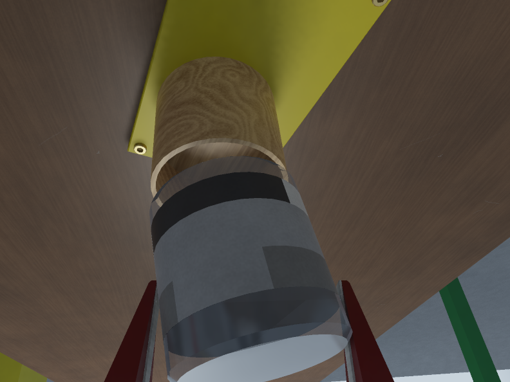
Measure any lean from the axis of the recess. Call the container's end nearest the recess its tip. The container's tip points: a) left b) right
a
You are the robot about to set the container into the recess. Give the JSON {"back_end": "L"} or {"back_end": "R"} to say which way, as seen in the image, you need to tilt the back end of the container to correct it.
{"back_end": "L"}
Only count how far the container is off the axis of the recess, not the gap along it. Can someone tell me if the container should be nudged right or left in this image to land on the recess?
It should be nudged left.
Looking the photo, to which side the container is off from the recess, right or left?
Right
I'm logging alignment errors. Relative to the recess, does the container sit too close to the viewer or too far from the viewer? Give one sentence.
It sits too close to the viewer.
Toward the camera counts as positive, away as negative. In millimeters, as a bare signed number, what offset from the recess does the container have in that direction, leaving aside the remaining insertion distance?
17.8
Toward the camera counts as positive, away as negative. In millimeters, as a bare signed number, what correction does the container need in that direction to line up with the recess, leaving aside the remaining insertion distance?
-17.8
